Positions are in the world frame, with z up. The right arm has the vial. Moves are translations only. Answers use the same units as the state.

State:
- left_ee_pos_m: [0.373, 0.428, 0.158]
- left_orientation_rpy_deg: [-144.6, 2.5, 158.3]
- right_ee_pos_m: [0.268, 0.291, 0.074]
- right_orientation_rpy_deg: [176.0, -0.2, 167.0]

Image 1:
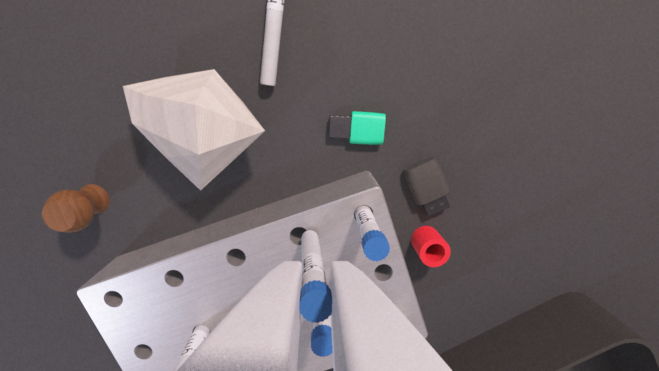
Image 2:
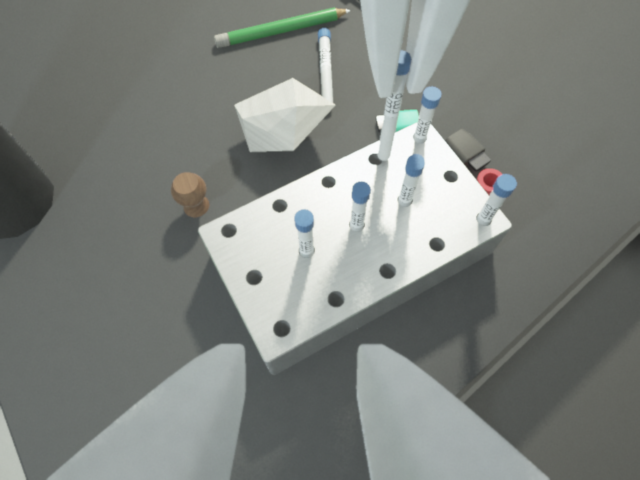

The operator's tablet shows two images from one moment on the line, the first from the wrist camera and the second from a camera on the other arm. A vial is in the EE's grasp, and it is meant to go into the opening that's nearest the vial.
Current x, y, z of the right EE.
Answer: [0.268, 0.291, 0.074]

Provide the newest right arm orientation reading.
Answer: [176.0, -0.2, 167.0]
